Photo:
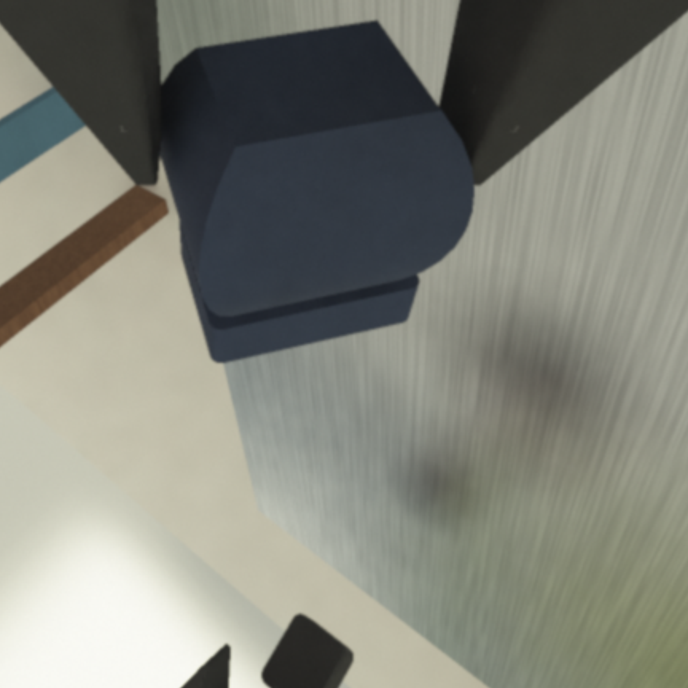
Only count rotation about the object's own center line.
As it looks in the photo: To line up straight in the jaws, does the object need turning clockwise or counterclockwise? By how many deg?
Clockwise, 14°
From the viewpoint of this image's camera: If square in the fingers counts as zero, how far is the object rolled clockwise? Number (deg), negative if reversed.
-14
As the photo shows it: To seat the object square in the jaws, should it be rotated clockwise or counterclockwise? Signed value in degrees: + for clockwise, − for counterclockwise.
+14
